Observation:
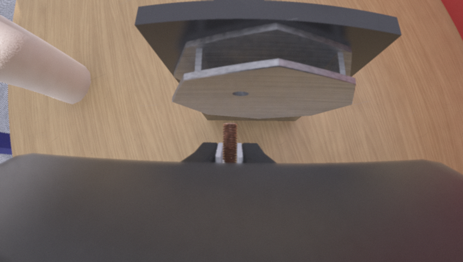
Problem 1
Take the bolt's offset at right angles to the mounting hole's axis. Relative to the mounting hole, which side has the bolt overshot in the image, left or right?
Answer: Left
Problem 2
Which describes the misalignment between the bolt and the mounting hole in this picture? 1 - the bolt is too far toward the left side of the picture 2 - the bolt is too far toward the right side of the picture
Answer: 1
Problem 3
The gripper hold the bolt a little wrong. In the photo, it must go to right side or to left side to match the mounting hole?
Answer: Right side
